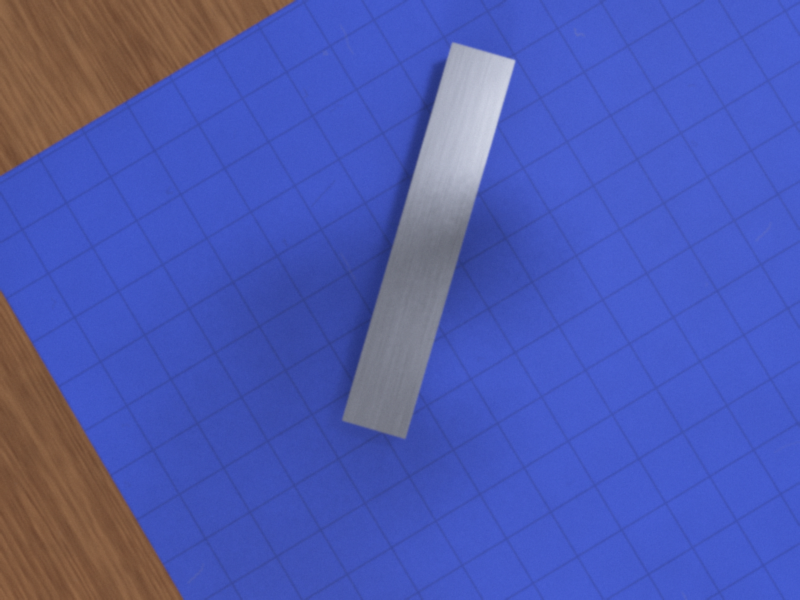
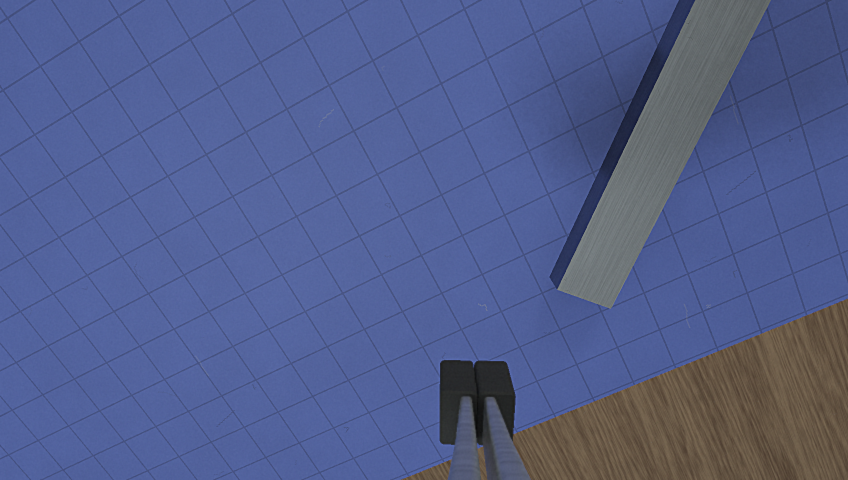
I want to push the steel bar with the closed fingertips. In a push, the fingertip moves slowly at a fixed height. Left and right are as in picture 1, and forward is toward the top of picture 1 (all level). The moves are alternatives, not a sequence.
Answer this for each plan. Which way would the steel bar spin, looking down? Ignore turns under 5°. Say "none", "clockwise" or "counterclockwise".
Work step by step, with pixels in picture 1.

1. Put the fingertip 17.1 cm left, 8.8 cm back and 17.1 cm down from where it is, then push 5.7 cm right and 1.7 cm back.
Center of mass: [428, 241]
Path: [323, 282] to [424, 312]
Looking along the push, its line passes 3.8 cm right of the center of mass.
Pushing on the right turns it counterclockwise.
Answer: counterclockwise

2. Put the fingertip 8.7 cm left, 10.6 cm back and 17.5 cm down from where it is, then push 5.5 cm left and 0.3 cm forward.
Center of mass: [428, 241]
Path: [472, 316] to [375, 310]
Looking along the push, its line passes 4.0 cm left of the center of mass.
Pushing on the left turns it clockwise.
Answer: clockwise

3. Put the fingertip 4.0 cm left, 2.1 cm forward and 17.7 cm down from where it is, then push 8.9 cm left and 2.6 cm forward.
Center of mass: [428, 241]
Path: [554, 93] to [398, 47]
Looking along the push, its line passes 10.2 cm right of the center of mass.
Pushing on the right turns it counterclockwise.
Answer: counterclockwise

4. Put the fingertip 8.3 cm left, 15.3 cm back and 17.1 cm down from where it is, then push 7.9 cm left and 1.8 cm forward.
Center of mass: [428, 241]
Path: [481, 400] to [339, 368]
Looking along the push, its line passes 8.0 cm left of the center of mass.
Pushing on the left turns it clockwise.
Answer: clockwise

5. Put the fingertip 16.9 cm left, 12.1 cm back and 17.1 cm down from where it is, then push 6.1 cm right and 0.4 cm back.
Center of mass: [428, 241]
Path: [326, 341] to [435, 348]
Looking along the push, its line passes 5.9 cm right of the center of mass.
Pushing on the right turns it counterclockwise.
Answer: counterclockwise
